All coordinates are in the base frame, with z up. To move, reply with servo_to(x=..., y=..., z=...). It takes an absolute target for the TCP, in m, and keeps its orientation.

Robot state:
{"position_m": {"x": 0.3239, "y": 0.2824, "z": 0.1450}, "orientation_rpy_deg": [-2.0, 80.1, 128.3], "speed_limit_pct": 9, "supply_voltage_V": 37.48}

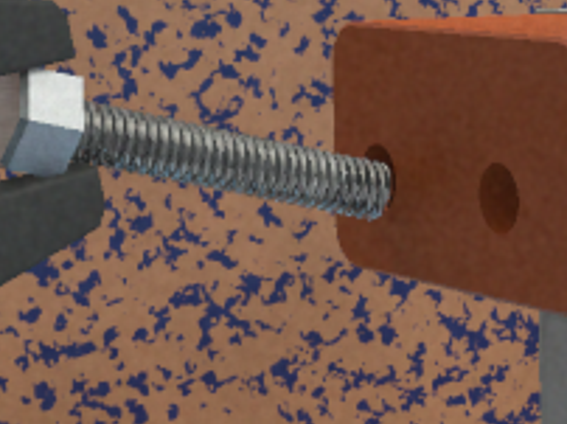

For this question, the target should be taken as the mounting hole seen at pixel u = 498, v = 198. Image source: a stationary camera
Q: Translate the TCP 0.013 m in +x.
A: servo_to(x=0.3369, y=0.2824, z=0.1450)
